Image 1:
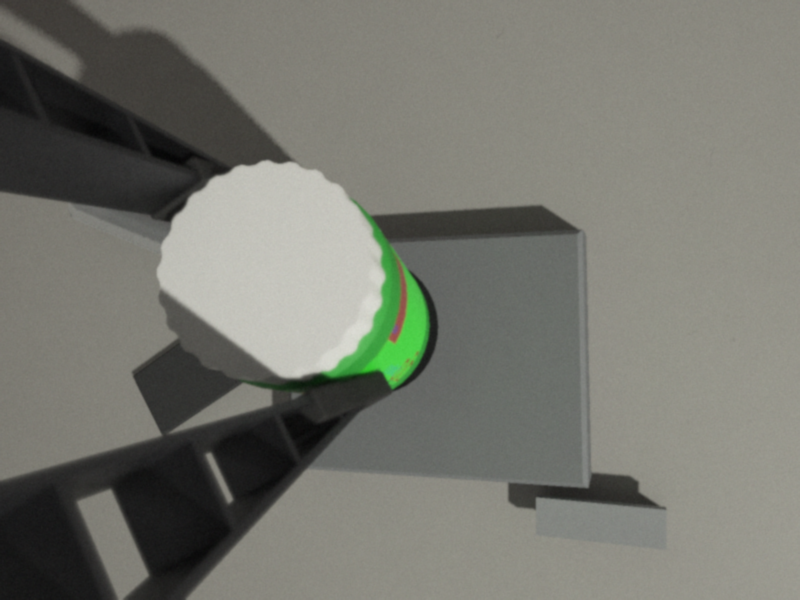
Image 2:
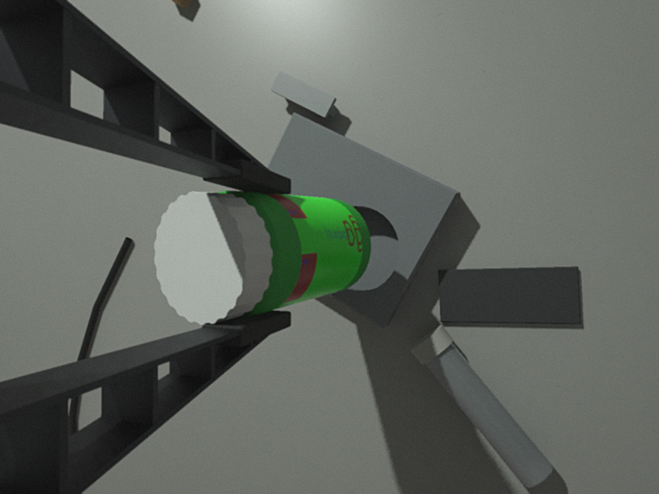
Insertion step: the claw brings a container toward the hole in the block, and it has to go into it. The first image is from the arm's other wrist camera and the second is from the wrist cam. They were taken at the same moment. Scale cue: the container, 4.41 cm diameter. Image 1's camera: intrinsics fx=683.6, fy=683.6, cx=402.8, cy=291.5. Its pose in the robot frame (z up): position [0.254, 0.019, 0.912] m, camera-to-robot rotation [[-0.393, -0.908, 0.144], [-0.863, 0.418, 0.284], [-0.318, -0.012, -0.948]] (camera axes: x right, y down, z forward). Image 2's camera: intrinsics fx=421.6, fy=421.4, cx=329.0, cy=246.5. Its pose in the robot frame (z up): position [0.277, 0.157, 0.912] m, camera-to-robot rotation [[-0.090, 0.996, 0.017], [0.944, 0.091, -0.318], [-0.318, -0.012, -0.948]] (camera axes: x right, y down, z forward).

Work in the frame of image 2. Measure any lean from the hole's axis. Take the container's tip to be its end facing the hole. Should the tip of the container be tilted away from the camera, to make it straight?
Yes
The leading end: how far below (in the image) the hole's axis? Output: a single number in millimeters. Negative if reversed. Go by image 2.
-1
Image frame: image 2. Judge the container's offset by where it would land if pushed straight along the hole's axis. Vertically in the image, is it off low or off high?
High
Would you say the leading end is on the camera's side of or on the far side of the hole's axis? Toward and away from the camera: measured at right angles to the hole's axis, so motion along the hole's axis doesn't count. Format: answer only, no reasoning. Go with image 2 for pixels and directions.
Far side
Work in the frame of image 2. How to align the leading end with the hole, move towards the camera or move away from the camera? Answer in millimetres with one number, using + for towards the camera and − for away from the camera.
5
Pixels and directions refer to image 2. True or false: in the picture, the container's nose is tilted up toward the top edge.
True
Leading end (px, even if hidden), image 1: (357, 326)
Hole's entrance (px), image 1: (372, 326)
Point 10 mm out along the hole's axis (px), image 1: (361, 327)
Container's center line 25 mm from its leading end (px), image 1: (336, 313)
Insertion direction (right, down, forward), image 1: [0.32, 0.01, 0.95]
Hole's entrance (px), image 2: (356, 249)
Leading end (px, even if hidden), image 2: (331, 245)
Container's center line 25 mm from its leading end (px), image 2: (300, 248)
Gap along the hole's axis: 27 mm
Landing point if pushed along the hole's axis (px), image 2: (346, 246)
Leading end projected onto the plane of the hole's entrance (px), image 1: (387, 323)
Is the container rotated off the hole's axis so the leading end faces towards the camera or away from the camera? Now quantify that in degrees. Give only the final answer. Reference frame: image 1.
10.6 degrees away
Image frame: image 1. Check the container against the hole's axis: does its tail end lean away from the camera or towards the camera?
Towards
